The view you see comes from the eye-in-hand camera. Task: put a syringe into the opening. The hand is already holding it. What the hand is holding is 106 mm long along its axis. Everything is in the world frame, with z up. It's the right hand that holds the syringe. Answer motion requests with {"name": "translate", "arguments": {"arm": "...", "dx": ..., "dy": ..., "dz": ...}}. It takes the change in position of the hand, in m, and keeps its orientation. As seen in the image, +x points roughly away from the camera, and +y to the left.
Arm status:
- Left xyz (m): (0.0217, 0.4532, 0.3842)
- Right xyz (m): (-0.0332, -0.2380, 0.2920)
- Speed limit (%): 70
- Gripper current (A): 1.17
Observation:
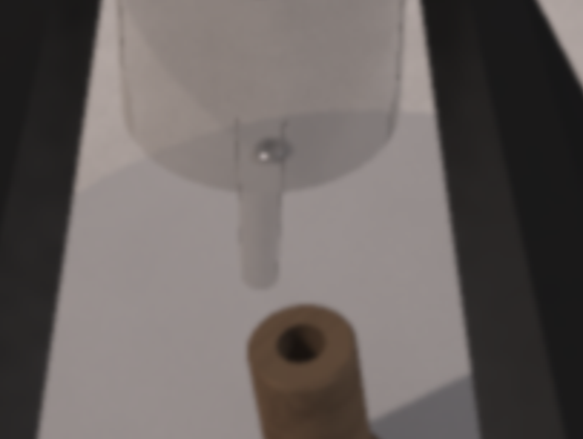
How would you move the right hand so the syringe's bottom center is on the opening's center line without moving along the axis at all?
{"name": "translate", "arguments": {"arm": "right", "dx": 0.0006, "dy": -0.0026, "dz": 0.0000}}
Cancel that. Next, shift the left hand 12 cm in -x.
{"name": "translate", "arguments": {"arm": "left", "dx": -0.1200, "dy": 0.0000, "dz": 0.0000}}
